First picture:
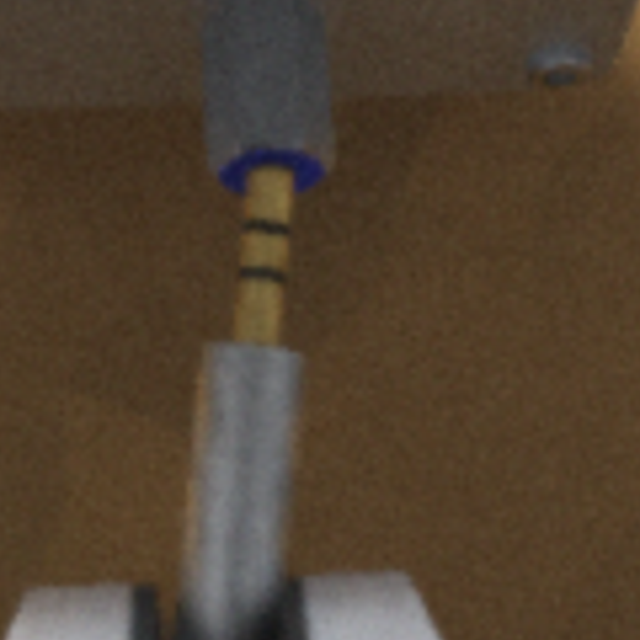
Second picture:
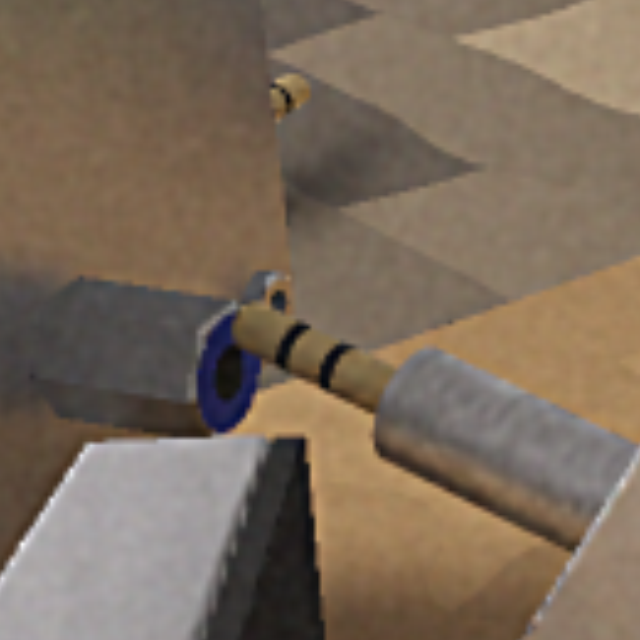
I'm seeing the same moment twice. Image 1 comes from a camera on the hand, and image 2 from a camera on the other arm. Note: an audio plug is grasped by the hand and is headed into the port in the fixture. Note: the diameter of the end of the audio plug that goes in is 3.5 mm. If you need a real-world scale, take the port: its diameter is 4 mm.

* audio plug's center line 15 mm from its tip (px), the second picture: [422, 410]
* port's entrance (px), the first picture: [271, 173]
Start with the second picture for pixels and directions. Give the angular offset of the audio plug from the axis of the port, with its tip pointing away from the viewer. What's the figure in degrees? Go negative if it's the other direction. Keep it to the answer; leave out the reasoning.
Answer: +1
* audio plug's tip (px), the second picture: [243, 322]
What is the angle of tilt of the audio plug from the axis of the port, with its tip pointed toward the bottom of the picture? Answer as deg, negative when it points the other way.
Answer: -15
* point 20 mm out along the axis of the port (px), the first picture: [285, 417]
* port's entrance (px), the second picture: [228, 373]
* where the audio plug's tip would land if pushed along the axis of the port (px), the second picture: [221, 318]
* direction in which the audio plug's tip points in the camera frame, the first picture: [0.10, -0.99, -0.03]
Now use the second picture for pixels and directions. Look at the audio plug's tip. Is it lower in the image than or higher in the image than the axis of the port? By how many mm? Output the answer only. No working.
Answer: 3.6 mm higher
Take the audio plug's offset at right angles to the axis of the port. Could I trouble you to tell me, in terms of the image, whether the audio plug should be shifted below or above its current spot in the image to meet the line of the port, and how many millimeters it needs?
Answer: Below, 3.6 mm
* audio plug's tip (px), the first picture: [272, 169]
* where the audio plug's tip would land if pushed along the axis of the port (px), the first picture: [271, 149]
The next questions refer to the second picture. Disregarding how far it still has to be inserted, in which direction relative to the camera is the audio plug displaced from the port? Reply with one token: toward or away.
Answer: toward
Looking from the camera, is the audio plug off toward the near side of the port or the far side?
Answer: Near side
